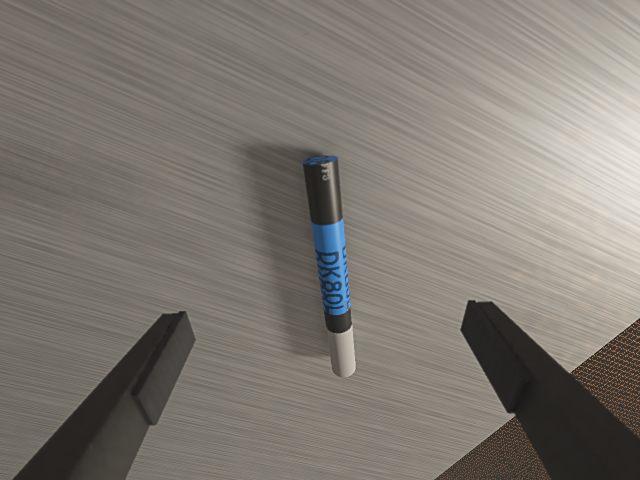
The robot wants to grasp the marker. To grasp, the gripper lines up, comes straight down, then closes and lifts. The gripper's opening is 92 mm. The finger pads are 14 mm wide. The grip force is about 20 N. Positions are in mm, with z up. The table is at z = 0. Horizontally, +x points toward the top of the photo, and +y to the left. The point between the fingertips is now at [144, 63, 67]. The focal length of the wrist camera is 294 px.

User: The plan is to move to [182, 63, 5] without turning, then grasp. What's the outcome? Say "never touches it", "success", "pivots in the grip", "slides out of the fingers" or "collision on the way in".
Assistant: success

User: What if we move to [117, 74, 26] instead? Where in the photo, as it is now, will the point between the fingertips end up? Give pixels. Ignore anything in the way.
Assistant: [301, 301]

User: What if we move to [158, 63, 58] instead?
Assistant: [326, 270]
